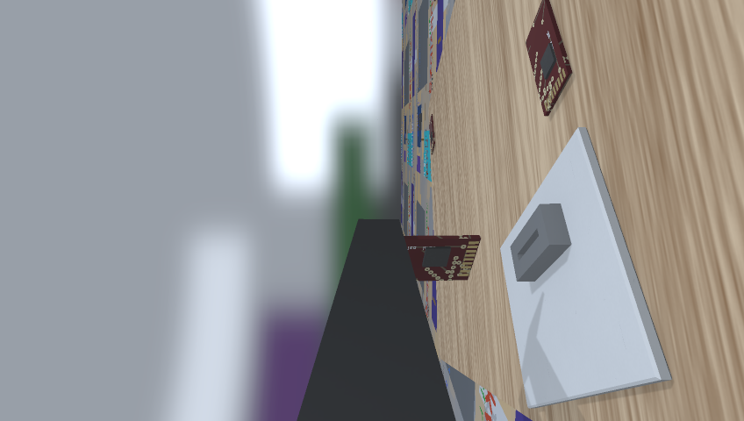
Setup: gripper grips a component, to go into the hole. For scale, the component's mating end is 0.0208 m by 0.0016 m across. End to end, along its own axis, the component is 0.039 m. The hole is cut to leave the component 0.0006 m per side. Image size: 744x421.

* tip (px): (473, 258)
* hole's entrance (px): (527, 245)
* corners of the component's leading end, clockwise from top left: (480, 235), (481, 238), (468, 280), (466, 276)
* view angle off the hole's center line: 70°
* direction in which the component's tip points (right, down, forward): [0.99, 0.00, 0.11]
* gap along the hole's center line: 19.8 mm
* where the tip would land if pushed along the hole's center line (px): (530, 258)
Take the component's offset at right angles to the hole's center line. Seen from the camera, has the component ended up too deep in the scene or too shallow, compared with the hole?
Too shallow
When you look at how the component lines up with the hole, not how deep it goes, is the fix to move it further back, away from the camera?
Yes
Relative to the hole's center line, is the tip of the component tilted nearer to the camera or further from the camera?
further
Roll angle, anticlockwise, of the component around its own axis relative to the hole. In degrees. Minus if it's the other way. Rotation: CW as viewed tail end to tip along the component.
22
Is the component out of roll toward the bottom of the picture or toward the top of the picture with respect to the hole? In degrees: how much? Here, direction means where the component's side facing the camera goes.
22° up
